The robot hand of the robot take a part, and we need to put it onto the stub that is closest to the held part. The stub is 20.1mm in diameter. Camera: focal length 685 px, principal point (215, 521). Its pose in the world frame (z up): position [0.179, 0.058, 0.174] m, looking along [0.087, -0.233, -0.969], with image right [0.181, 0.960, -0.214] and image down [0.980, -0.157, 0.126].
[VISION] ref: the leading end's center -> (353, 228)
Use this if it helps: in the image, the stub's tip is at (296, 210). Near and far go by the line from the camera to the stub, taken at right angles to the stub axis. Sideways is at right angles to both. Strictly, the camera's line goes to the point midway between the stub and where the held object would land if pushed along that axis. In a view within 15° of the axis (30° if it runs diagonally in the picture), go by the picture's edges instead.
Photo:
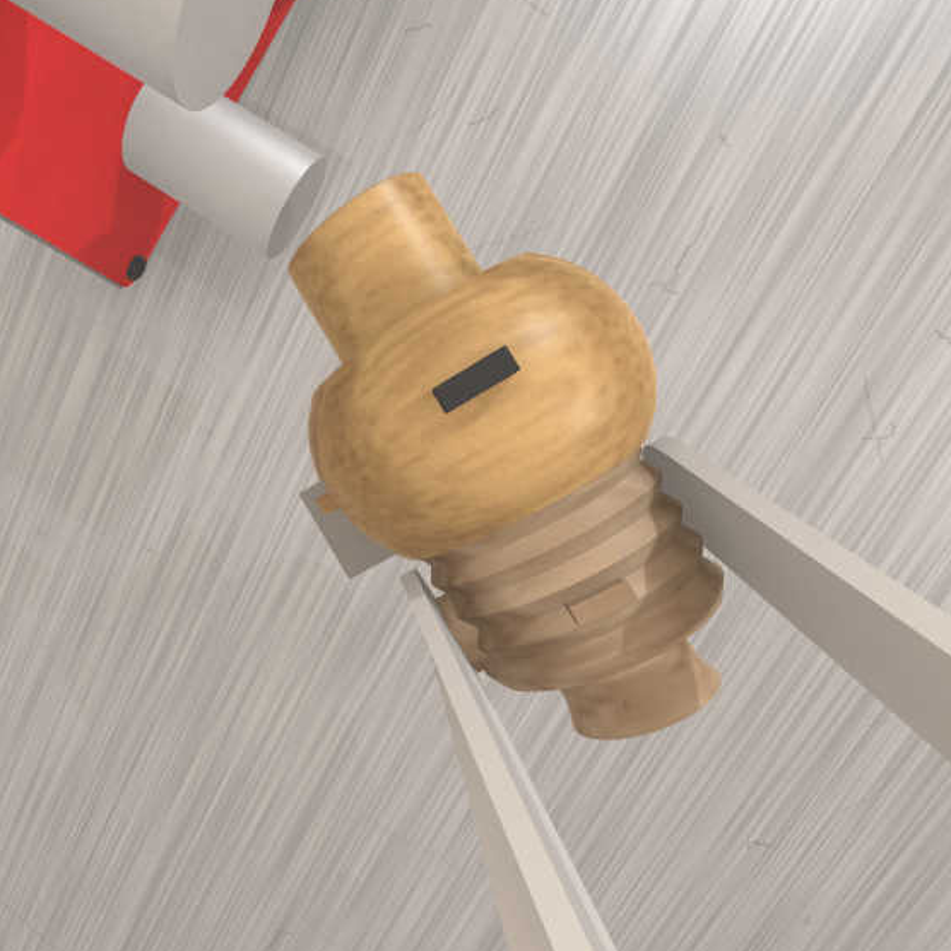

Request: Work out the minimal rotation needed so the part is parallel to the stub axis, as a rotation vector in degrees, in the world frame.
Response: [-2, 2, 25]
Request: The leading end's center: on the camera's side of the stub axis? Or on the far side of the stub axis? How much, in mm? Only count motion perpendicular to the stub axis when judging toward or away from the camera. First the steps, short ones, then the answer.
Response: Leading end at (353, 228), stub at (296, 210)
Gap along the axis ≈ 13.9 mm
Pushed straight on, it lands at (284, 185)
Its miss has a component of 22.5 px towards the camera
Scale that way ≈ 1.44 px/mm
Offset = 22.5 / 1.44 = 15.6 mm
Final answer: Camera's side, 15.6 mm
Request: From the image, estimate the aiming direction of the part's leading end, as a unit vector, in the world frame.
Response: [-0.93, -0.36, -0.05]
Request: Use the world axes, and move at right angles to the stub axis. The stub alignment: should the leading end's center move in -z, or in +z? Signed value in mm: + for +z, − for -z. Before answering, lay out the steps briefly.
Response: Move down in the image ≈ 2.3 mm, along [0.71, -0.68, -0.20]
Move away from the camera ≈ 15.6 mm, along [-0.15, 0.14, -0.98]
z: 2.3 × -0.2 + 15.6 × -0.98 = -15.7 mm
Final answer: -15.7
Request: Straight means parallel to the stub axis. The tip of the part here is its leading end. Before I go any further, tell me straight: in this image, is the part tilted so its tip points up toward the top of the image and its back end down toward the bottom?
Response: Yes
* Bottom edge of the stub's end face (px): (269, 259)
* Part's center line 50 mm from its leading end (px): (512, 487)
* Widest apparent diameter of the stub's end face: 115 px
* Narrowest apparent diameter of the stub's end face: 26 px
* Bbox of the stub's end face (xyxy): [266, 157, 326, 258]
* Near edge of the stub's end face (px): (284, 203)
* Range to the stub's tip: 14.4 cm
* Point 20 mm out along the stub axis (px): (385, 265)
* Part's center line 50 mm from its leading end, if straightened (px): (618, 392)
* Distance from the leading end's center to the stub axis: 15.8 mm
